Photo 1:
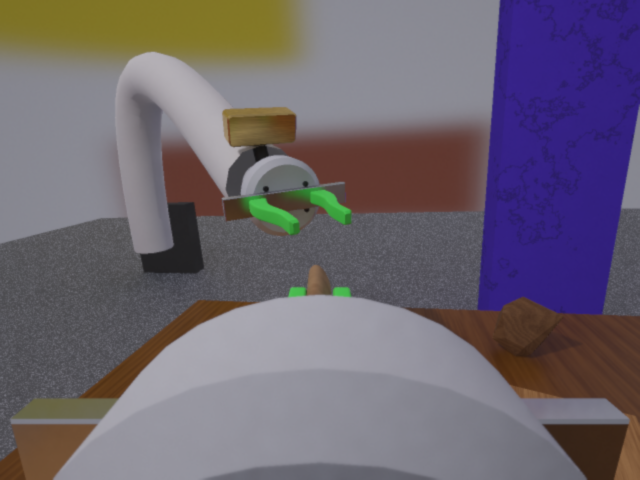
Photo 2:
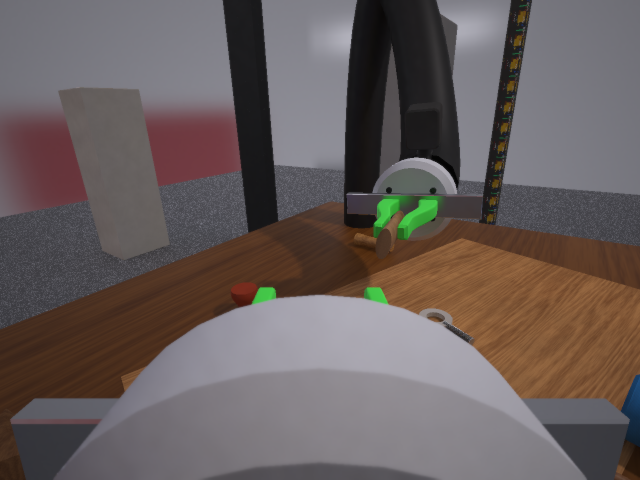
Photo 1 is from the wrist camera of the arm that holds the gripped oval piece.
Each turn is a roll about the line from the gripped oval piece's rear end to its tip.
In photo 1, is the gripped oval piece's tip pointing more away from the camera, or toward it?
away
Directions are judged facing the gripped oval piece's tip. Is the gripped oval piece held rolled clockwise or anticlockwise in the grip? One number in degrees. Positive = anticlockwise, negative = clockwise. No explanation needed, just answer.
-12
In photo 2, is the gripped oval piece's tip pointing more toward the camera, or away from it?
toward
